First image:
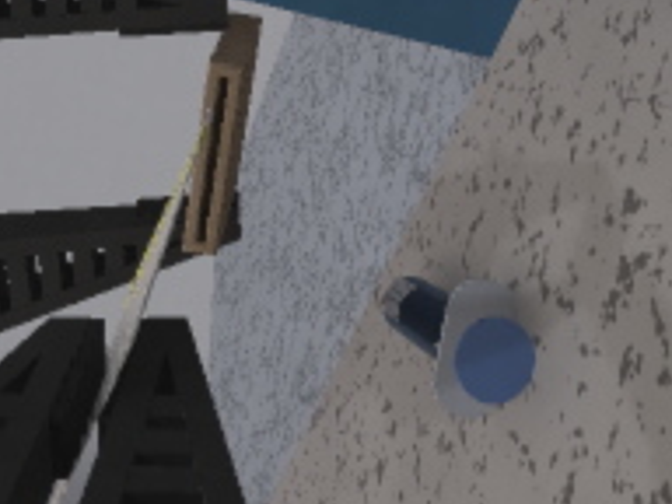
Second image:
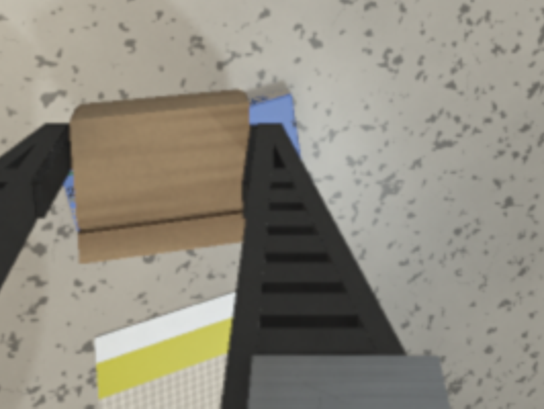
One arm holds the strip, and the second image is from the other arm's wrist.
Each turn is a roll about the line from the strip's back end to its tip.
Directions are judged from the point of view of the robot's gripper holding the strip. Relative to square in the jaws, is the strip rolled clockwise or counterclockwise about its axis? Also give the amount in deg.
24° clockwise
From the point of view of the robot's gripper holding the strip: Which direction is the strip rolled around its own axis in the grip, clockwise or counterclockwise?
Clockwise
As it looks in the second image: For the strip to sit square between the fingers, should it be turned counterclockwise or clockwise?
Clockwise
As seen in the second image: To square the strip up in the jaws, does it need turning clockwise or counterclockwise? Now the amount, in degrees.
24° clockwise
